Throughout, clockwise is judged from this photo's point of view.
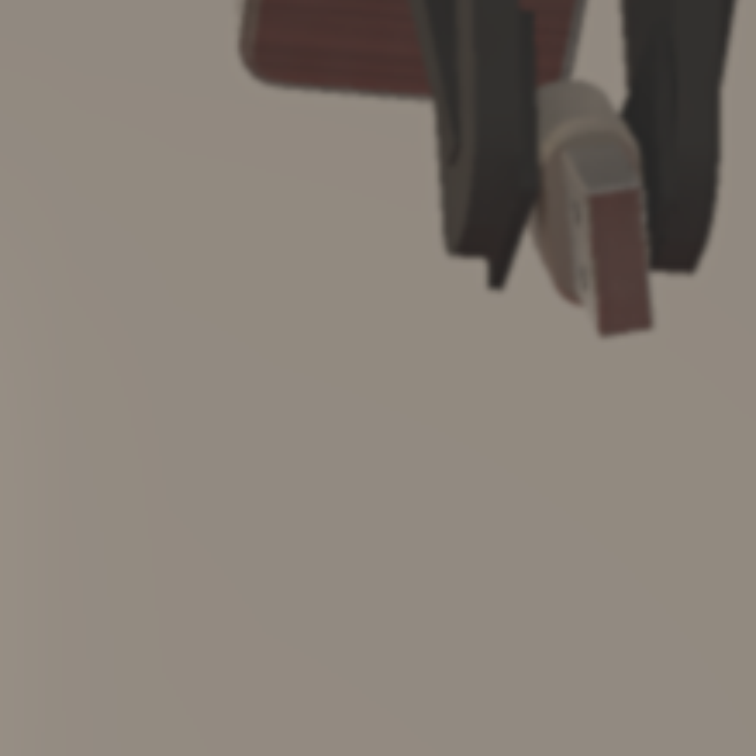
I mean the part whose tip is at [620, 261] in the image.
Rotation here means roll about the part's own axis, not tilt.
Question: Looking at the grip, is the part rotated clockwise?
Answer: No
